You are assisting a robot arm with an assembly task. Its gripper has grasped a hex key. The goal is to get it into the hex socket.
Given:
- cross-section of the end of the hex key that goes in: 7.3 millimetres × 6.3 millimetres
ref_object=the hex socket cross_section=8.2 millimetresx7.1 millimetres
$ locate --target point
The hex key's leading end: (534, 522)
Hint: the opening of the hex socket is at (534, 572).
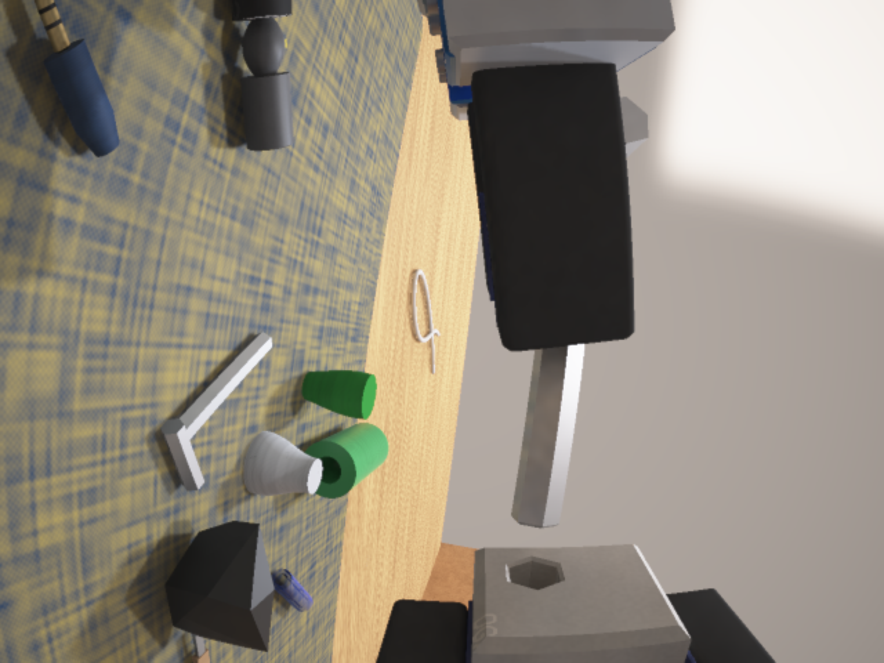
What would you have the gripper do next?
Swing the hex key's rear end 5° to the left and 14° toward the viewer, pivoting on its tip. Twist it 10° clockwise, as seen from its rear end. Move the hex key 1 mm to the right and 4 mm toward the viewer. Then guide it straight in.
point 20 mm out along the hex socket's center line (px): (545, 441)
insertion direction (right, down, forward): [-0.01, 1.00, 0.08]
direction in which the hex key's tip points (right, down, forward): [-0.14, 0.98, -0.13]
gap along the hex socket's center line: 6 mm
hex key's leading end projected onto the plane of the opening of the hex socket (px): (531, 557)
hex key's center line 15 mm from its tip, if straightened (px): (540, 424)
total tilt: 14°
